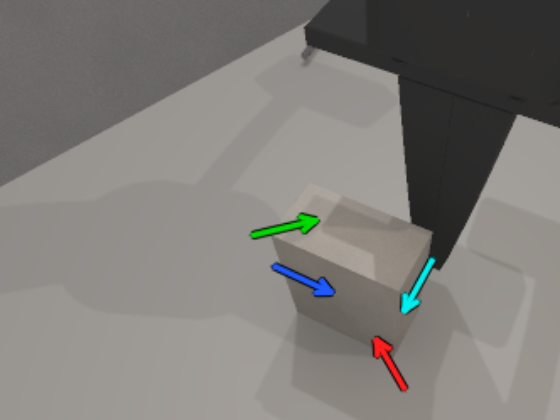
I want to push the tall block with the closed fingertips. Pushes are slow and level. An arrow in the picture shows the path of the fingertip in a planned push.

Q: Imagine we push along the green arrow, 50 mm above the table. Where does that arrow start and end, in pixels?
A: From [253, 235] to [315, 220]

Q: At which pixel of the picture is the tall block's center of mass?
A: [355, 277]

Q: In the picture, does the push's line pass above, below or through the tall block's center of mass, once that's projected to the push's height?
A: Above it

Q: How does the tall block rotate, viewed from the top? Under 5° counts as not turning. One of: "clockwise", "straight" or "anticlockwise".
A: clockwise
